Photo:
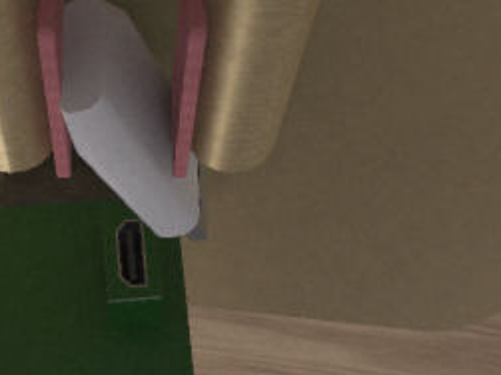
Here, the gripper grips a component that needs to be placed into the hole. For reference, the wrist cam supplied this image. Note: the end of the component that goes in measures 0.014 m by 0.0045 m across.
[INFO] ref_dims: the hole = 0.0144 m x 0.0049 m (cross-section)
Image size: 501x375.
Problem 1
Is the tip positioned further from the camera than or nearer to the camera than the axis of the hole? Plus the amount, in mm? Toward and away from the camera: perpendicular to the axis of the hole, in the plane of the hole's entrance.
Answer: nearer, 5.9 mm

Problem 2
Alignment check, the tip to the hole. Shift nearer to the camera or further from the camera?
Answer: further

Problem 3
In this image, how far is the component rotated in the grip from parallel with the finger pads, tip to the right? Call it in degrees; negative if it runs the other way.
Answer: 24.0

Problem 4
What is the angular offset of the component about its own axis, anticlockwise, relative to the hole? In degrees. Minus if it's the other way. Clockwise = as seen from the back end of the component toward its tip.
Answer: -3.7

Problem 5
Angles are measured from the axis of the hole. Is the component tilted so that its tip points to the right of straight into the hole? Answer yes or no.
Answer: yes

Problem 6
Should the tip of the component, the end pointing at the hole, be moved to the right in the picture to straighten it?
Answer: No

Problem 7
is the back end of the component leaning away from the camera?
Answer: no

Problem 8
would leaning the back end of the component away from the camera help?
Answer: yes
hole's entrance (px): [131, 253]
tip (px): [193, 201]
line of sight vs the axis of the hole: 24.7 degrees
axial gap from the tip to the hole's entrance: 33.8 mm
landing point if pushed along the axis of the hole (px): [183, 281]
